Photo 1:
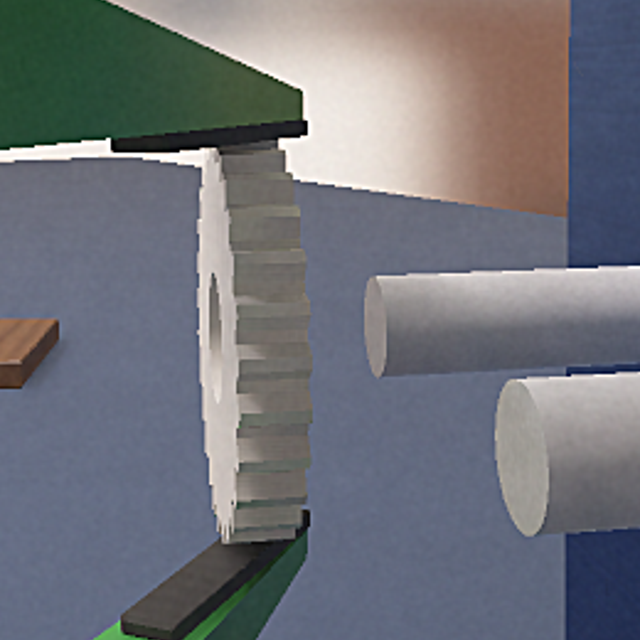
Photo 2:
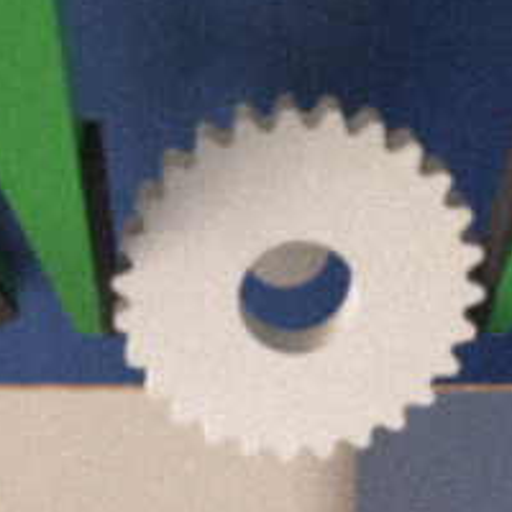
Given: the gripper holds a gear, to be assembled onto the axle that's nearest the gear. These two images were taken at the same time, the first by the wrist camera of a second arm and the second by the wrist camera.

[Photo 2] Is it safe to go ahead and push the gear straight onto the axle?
Yes. It's lined up and straight, so slide it straight on.
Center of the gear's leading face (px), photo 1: (277, 334)
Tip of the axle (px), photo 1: (374, 326)
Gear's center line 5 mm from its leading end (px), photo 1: (234, 336)
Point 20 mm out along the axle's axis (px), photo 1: (206, 334)
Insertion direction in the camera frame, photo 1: [0.99, -0.02, 0.17]
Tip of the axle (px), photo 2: (286, 245)
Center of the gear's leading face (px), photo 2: (294, 277)
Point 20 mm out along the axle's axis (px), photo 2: (295, 302)
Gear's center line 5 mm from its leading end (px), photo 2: (296, 292)
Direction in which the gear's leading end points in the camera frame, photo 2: [0.00, -0.54, 0.84]
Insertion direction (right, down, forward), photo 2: [0.00, -0.55, 0.84]
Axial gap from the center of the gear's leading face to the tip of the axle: 12 mm
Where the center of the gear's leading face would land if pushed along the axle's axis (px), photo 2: (289, 245)
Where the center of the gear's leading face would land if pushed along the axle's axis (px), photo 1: (374, 329)
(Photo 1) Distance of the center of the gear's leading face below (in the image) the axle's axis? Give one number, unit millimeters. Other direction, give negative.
0
